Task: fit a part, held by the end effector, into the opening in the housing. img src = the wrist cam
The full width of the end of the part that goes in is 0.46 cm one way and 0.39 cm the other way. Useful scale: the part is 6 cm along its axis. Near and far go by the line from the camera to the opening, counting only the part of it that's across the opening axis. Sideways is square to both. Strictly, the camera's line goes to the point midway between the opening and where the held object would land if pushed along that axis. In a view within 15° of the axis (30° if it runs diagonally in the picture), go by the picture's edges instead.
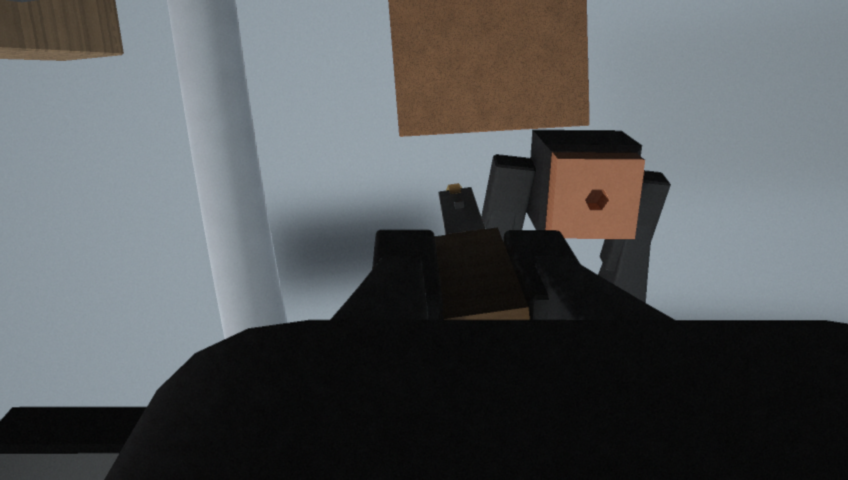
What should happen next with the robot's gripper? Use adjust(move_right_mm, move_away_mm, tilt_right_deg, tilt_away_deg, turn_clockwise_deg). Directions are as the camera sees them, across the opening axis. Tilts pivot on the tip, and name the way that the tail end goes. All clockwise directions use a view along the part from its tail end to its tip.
adjust(25.3, 18.6, 0, 0, 9)
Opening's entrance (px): (597, 199)
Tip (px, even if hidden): (454, 191)
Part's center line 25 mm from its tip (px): (464, 232)
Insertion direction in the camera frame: [-0.03, -0.36, 0.93]
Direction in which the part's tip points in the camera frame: [-0.03, -0.36, 0.93]
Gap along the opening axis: 2.5 mm
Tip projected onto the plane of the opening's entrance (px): (453, 187)
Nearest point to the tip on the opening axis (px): (600, 203)
